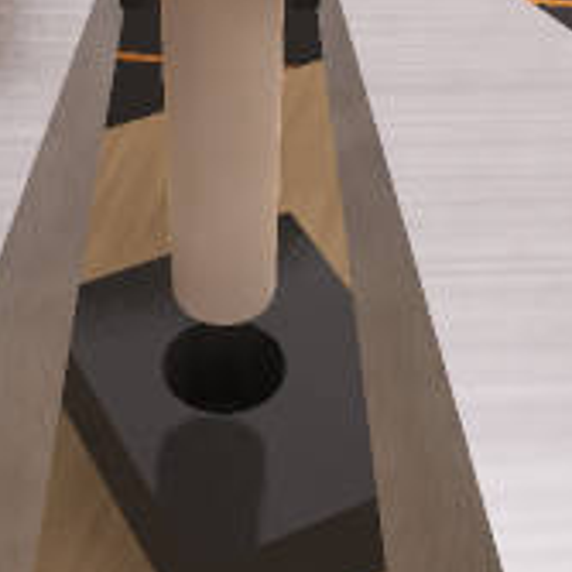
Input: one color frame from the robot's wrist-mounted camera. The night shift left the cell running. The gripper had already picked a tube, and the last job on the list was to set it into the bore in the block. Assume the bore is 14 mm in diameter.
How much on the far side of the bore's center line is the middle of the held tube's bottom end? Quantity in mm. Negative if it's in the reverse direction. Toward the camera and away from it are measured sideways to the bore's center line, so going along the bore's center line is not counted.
3.2
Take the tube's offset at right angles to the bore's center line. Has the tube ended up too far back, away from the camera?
Yes
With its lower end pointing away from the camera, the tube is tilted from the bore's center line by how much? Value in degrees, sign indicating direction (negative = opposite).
5
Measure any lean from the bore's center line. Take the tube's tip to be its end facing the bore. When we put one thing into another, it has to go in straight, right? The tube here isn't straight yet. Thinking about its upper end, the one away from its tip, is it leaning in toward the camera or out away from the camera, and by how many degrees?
In toward the camera, 5 degrees.
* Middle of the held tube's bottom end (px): (223, 283)
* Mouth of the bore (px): (223, 365)
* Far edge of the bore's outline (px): (223, 319)
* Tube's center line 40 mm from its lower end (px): (222, 19)
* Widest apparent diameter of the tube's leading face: 103 px
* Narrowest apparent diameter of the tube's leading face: 81 px
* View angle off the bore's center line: 39°
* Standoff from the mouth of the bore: 10.3 mm
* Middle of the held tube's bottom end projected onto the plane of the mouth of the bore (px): (224, 344)
